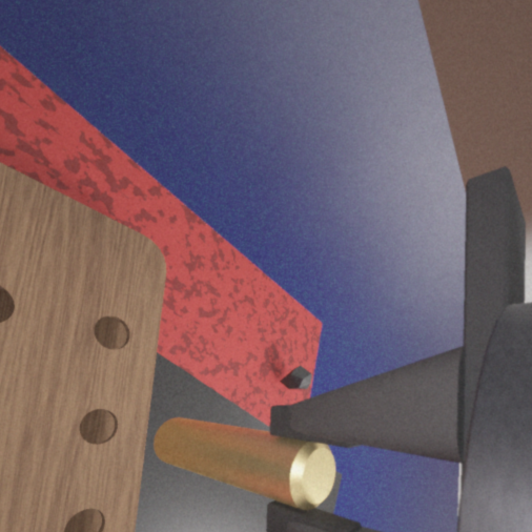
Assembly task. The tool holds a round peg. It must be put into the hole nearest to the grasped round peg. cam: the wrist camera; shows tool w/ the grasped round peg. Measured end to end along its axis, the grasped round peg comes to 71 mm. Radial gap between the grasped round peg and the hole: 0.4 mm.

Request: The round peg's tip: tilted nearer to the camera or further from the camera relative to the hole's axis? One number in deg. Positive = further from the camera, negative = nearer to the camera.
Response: 3
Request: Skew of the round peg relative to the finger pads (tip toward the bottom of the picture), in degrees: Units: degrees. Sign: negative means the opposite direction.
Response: 0
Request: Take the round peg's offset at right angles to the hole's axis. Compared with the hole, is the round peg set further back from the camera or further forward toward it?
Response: Further forward
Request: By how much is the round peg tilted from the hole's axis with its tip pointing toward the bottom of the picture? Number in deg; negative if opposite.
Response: -3
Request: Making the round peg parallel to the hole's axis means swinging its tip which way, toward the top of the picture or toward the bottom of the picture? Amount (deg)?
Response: down, 3 deg
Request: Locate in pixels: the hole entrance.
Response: (99, 426)
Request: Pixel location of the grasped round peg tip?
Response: (173, 439)
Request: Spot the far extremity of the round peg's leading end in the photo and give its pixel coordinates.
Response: (189, 441)
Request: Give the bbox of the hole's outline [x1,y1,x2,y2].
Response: [79, 408, 118, 444]
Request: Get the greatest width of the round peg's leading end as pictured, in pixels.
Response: 37 px
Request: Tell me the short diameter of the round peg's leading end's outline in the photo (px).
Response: 31 px
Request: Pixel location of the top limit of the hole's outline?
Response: (104, 409)
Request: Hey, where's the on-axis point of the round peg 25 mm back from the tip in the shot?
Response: (211, 449)
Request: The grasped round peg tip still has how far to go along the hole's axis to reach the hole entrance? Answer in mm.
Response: 72 mm
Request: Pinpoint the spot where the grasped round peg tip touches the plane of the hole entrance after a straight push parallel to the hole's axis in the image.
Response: (93, 428)
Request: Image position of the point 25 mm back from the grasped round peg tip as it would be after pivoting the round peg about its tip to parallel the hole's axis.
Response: (215, 445)
